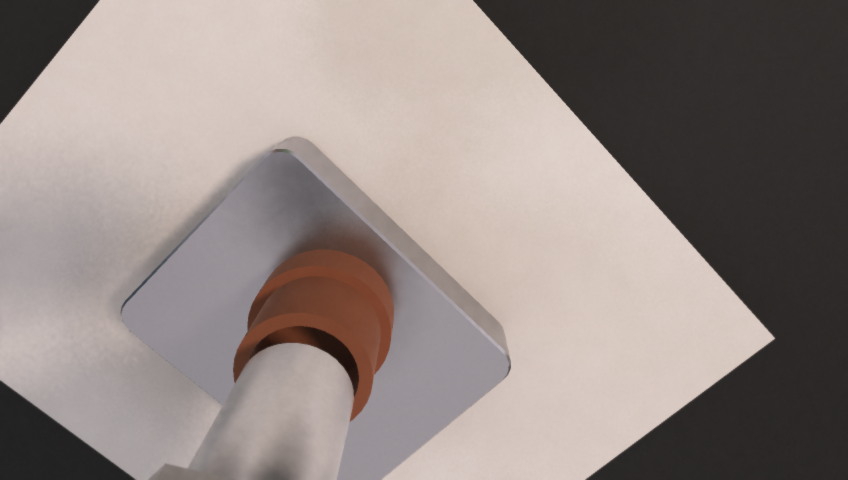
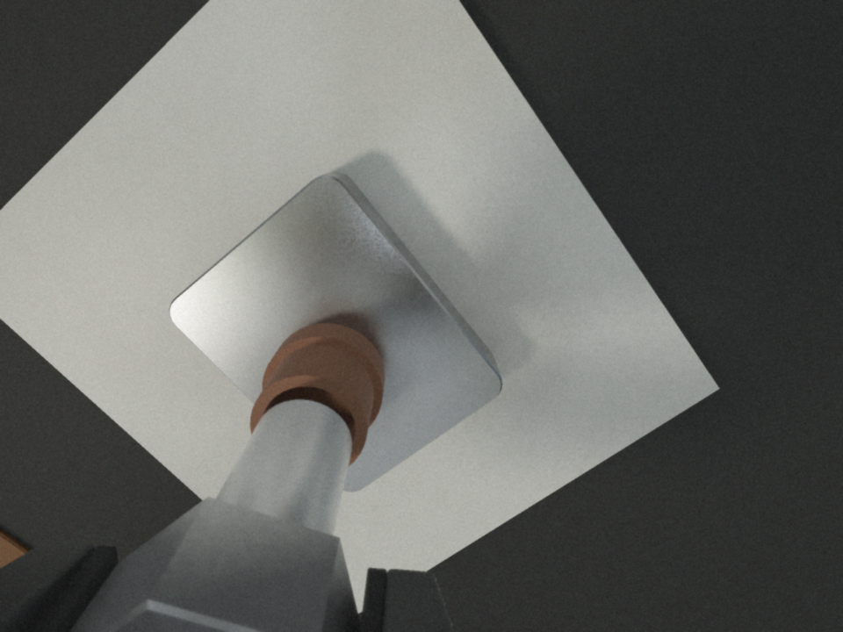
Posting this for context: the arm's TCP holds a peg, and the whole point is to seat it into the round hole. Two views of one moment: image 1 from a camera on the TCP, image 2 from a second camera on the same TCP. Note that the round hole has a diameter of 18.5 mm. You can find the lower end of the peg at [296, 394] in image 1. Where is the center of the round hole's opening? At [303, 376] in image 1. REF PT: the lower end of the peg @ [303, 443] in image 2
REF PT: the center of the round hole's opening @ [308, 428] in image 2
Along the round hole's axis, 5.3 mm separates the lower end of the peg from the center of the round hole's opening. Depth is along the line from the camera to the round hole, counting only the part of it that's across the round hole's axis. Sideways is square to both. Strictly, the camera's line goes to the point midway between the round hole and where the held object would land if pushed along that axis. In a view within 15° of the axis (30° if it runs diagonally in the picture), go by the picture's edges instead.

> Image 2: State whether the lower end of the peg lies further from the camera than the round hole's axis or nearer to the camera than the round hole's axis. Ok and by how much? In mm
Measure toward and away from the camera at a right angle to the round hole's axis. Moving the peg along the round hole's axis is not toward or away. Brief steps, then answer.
Image 2: tip at [303, 443], round hole at [308, 428]
Image 1: tip at [296, 394], round hole at [303, 376]
Let g be the gap along the axis, d the offset away from image 2's camera, and s the offset to the right in image 2
s ≈ 0.1 mm
In image 2 it looks 2.8 mm out along the axis: 0.54 g + 0.84 d = 2.8
In image 1 it looks 3.0 mm out along the axis: 0.55 g - 0.83 d + 0.08 s = 3.0
Solving: g = 5.3 mm, d = -0.1 mm
=> nearer, 0.1 mm
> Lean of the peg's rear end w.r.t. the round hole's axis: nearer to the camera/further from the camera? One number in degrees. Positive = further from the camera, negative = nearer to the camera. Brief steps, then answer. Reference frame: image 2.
Tip at [303, 443]
30 mm back along its center line: [256, 567]
If it were straight, that would be at [256, 566]
The difference has a component of 0.2 px further from the camera
At about 5.87 px/mm, that's 0.2 / 5.87 = 0.0 mm
Its rear end leans asin(0.0 / 30) = 0° that way
=> 0
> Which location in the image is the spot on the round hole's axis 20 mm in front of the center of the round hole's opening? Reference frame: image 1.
[273, 455]
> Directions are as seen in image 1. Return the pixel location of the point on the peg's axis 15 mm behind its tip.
[272, 456]
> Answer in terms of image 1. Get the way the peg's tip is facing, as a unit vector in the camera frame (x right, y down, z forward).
[0.00, -0.32, 0.95]
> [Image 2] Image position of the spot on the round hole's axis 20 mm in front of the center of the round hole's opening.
[283, 493]
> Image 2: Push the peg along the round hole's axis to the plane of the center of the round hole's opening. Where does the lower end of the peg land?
[309, 428]
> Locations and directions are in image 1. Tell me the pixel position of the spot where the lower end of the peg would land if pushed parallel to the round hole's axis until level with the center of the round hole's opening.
[302, 376]
